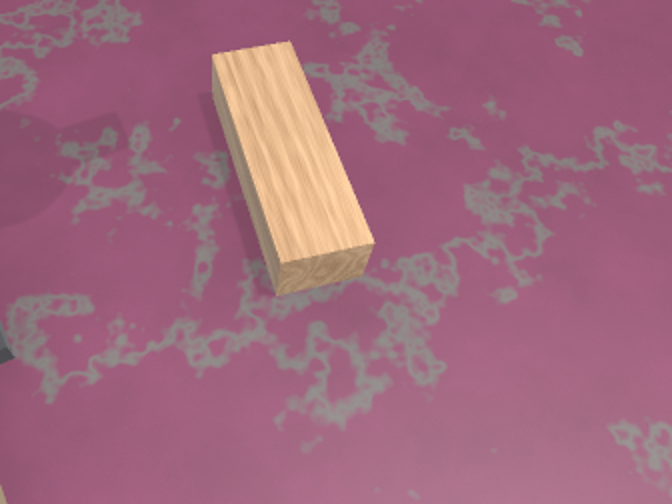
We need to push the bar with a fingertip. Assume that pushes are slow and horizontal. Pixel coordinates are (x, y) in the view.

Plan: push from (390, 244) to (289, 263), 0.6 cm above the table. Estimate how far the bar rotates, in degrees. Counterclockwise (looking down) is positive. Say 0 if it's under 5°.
-27
